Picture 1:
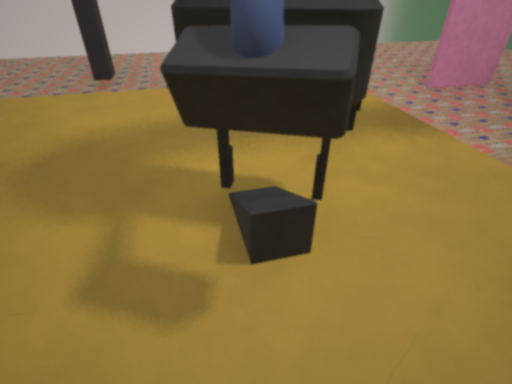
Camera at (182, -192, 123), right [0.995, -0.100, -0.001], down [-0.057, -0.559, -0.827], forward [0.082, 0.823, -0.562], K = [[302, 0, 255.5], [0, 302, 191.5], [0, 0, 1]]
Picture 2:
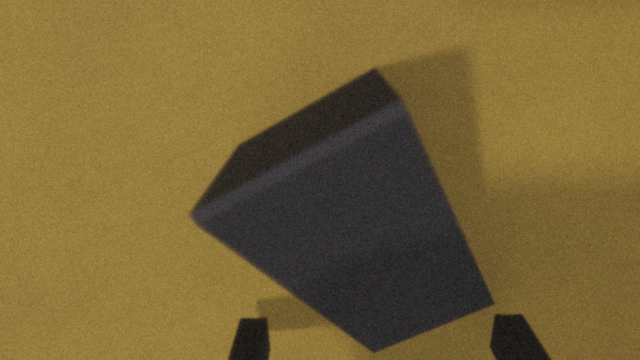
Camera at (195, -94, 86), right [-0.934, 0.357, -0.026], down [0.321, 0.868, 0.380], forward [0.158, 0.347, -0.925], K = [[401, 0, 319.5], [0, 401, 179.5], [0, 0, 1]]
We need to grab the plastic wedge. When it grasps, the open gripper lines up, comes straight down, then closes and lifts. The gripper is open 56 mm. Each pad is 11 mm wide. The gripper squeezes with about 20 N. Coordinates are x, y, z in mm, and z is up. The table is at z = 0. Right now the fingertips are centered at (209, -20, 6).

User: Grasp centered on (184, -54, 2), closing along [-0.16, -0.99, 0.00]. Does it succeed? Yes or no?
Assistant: No
